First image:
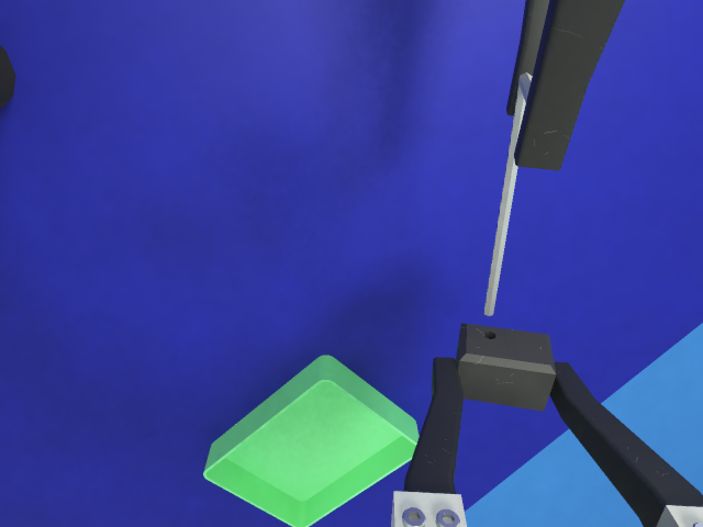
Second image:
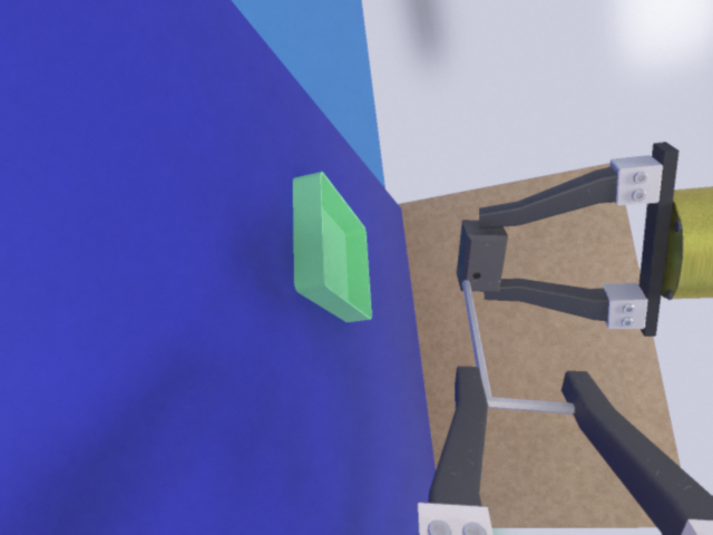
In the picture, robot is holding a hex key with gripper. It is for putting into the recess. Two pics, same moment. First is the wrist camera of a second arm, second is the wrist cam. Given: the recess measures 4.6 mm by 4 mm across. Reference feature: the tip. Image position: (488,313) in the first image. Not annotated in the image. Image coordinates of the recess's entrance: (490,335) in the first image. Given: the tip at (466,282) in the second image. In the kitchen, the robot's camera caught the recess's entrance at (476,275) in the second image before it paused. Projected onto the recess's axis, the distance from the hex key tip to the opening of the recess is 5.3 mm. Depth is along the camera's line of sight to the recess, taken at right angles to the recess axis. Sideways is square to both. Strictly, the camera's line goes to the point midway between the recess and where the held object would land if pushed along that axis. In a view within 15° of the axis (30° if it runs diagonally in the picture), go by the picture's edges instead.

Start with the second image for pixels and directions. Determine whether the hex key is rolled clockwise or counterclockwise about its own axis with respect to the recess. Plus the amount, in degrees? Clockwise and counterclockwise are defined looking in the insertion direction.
Hard to tell from this view: probably between 6° clockwise and 26° counterclockwise. A closer look or another angle would help.
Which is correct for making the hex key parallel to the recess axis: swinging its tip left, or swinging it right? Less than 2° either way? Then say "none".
Left
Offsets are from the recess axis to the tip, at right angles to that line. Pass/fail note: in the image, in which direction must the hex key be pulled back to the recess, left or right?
Right
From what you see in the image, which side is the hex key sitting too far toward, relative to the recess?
The left
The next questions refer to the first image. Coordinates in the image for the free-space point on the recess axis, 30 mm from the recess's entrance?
(503,268)
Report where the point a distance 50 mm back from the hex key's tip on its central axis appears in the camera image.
(508,188)
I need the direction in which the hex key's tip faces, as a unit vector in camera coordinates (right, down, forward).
[0.03, 0.85, 0.53]
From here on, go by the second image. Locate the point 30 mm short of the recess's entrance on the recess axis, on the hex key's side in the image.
(487,307)
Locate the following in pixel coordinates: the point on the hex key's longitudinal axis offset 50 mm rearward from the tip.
(477,344)
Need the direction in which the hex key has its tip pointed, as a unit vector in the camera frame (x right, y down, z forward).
[0.11, -0.49, 0.87]
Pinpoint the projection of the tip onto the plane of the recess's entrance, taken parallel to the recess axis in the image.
(464,277)
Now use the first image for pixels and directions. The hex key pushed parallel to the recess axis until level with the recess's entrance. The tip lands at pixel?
(486,324)
